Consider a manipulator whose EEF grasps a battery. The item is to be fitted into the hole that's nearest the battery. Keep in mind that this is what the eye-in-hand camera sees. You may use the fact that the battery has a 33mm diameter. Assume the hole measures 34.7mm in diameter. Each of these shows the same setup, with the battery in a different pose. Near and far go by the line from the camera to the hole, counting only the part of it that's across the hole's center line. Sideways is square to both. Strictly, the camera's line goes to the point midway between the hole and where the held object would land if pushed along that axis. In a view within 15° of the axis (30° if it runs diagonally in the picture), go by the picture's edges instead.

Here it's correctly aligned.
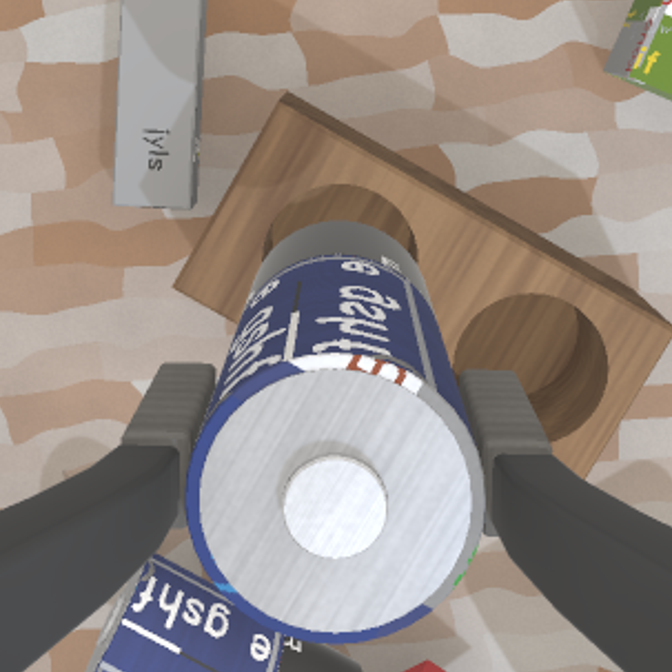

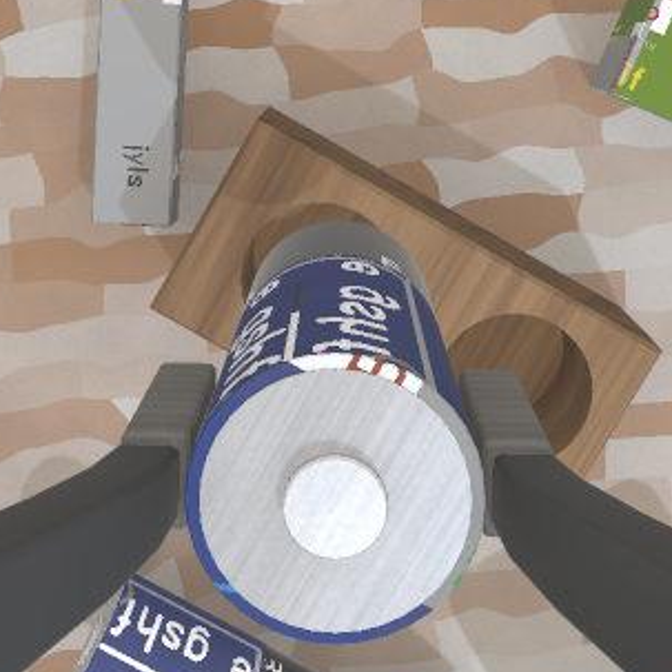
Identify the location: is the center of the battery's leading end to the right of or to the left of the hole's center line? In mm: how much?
Right, 4 mm

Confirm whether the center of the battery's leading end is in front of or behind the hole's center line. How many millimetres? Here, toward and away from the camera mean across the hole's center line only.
In front, 4 mm

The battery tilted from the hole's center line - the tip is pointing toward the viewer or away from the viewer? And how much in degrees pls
0 deg

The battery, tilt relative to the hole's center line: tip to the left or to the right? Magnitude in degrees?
0 deg
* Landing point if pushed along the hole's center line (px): (340, 265)

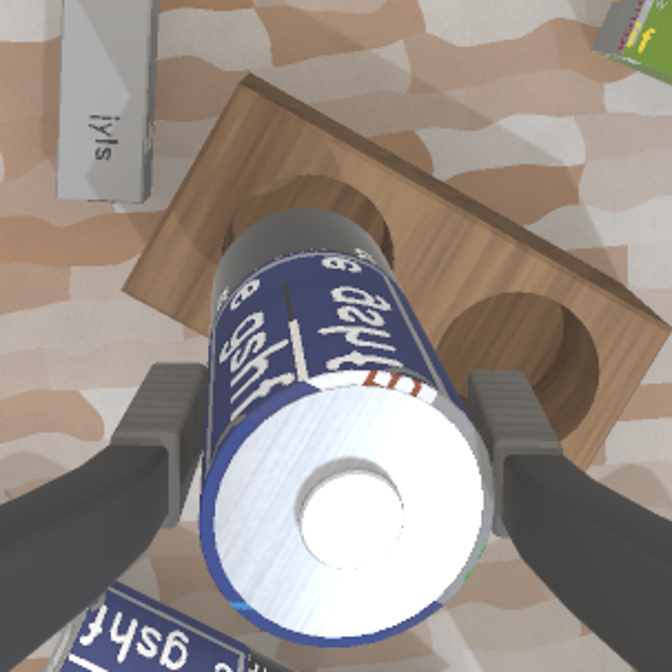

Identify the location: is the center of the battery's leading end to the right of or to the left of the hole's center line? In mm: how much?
Left, 1 mm

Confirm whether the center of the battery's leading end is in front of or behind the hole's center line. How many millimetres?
Behind, 2 mm

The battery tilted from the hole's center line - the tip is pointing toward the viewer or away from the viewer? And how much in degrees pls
Toward, 3 deg

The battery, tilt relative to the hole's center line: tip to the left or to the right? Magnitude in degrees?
Left, 6 deg
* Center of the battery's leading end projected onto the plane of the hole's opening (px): (303, 270)

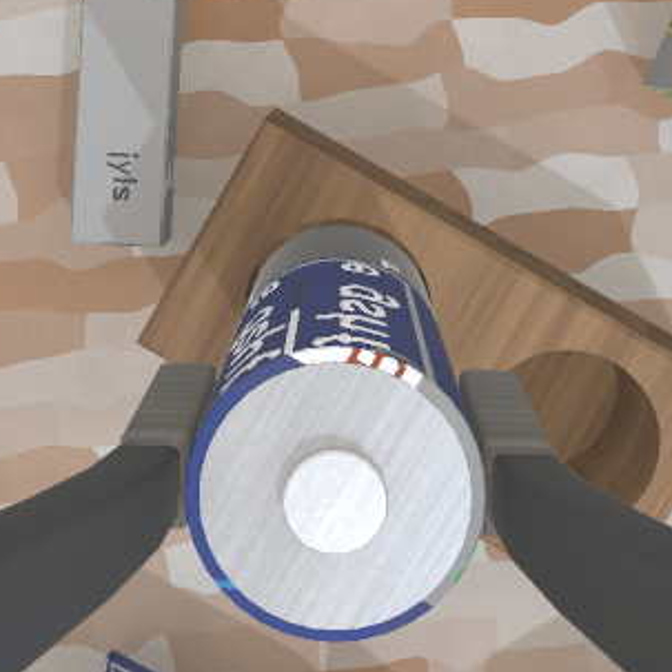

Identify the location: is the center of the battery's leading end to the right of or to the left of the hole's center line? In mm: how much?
0 mm

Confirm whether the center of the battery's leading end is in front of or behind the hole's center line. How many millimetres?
0 mm

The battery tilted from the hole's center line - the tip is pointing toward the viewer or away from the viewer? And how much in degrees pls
0 deg

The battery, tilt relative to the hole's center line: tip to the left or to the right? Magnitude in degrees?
0 deg
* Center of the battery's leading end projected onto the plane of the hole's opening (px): (339, 313)

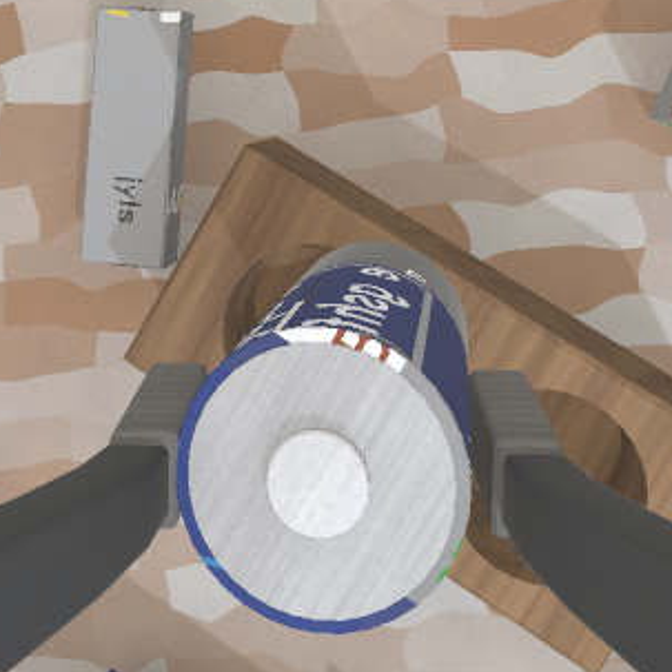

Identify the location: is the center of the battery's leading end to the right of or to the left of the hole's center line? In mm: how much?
Right, 10 mm

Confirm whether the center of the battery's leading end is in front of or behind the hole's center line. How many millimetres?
In front, 7 mm

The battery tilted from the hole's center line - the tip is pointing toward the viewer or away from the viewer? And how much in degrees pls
Away, 1 deg

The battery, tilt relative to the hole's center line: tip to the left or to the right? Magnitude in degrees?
0 deg
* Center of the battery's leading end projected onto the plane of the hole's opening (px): (376, 330)

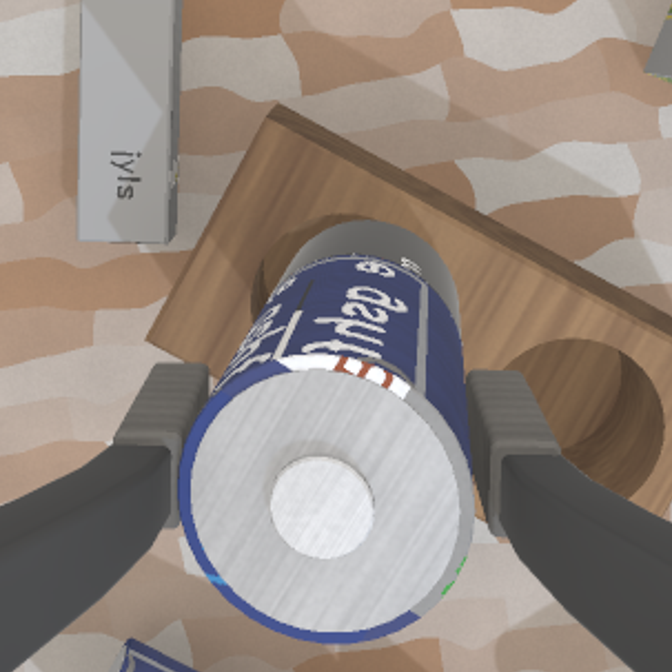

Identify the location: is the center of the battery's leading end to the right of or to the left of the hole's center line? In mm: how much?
Right, 5 mm

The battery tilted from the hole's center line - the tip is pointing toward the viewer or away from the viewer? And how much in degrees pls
0 deg

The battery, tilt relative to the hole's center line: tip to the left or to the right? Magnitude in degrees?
Right, 6 deg
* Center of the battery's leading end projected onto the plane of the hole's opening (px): (368, 304)
